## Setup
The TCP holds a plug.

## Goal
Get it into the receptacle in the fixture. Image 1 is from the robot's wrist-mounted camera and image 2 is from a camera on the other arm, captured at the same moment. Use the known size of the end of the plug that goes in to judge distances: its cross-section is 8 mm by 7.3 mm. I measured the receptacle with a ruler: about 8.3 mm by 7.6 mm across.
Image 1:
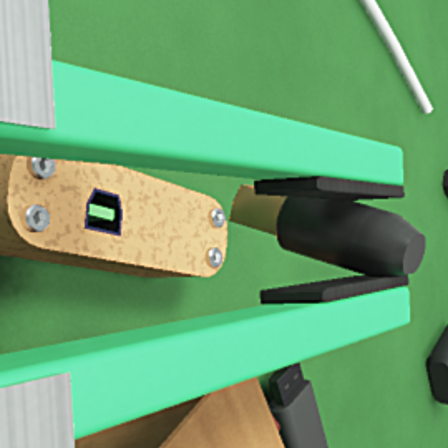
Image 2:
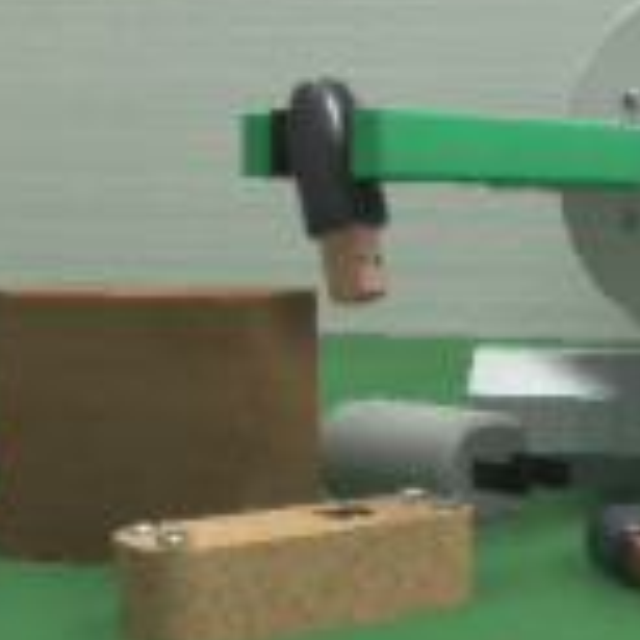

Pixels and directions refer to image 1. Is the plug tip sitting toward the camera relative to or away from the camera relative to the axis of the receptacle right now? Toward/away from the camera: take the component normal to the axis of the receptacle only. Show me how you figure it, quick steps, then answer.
Image 1: tip at (245, 203), receptacle at (104, 211)
Image 2: tip at (362, 299), receptacle at (347, 513)
Let g be the gap along the axis, d the offset away from image 1's camera, and s the offset downward in image 1
s ≈ -0.2 mm
In image 1 it looks 23.8 mm out along the axis: 0.73 g + 0.68 d = 23.8
In image 2 it looks 35.9 mm out along the axis: 0.98 g - 0.14 d + 0.12 s = 35.9
Solving: g = 36.1 mm, d = -3.8 mm
=> Toward
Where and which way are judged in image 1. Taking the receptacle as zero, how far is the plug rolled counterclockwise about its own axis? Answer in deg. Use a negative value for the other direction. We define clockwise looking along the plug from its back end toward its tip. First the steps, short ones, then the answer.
Across its tip, its midline runs from (241, 220) to (249, 184)
Matched to the receptacle, that would run from (238, 220) to (251, 185)
So it's rolled about 11° counterclockwise
=> 11
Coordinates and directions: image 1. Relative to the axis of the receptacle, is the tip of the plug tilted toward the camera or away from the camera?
Away
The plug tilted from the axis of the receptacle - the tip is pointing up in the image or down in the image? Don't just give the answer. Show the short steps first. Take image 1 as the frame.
Tip at (245, 203)
30 mm back along its center line: (380, 244)
If it were straight, that would be at (387, 194)
The difference has a component of 48.6 px down in the image
At about 5.35 px/mm, that's 48.6 / 5.35 = 9.1 mm
Its back end leans asin(9.1 / 30) = 18° that way, so its tip points up in the image
=> Up
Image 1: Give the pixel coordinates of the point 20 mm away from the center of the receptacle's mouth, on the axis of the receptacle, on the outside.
(187, 207)
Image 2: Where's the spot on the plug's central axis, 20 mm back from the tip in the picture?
(339, 184)
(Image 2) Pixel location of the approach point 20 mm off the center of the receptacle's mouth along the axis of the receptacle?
(347, 395)
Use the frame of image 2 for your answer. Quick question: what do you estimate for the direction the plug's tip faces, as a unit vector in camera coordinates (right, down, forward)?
[0.21, 0.97, -0.09]
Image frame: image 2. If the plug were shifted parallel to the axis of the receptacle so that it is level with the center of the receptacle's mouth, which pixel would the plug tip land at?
(363, 510)
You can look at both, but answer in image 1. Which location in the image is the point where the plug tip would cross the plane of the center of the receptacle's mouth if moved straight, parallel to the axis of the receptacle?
(90, 211)
